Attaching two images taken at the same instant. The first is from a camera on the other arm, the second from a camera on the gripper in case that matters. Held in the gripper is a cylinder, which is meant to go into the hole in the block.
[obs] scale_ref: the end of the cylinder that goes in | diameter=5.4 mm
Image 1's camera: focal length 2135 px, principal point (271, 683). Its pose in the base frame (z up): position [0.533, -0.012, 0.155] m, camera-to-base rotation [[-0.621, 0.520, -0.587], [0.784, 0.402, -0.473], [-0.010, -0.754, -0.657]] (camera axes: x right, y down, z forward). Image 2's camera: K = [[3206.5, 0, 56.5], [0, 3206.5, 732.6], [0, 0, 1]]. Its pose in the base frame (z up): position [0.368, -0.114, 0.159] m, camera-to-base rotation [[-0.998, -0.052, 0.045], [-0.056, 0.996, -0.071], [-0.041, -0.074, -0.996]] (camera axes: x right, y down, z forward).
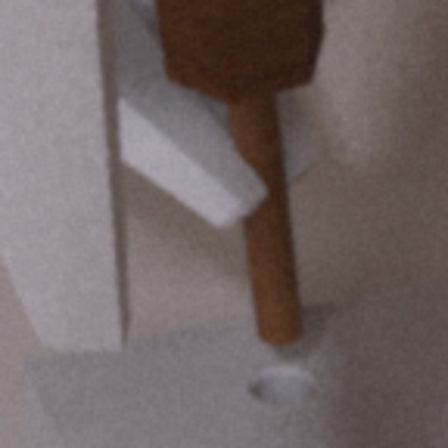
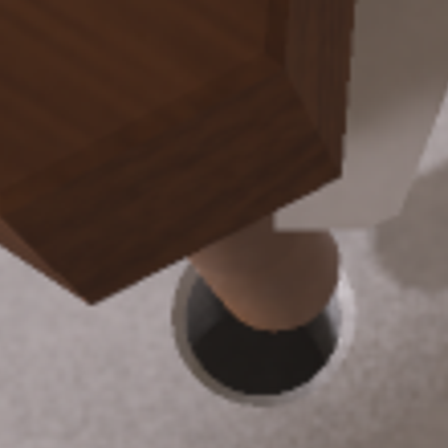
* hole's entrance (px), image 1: (282, 385)
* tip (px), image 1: (280, 334)
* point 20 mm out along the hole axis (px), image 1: (281, 234)
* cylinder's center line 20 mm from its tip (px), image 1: (263, 193)
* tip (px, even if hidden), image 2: (279, 270)
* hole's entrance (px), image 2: (263, 316)
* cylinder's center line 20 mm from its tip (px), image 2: (203, 160)
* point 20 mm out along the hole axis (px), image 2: (275, 210)
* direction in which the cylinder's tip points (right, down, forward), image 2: [0.21, 0.06, 0.98]
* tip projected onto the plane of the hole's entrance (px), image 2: (275, 302)
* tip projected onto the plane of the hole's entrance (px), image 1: (280, 382)

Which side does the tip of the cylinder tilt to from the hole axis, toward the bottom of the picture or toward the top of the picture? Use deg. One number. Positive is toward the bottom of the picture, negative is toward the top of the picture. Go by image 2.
-1

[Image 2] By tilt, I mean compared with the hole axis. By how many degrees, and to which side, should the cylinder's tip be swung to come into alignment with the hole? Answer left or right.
10 degrees, left

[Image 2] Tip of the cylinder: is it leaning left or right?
Right.

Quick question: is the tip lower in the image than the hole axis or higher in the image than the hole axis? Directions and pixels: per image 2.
higher
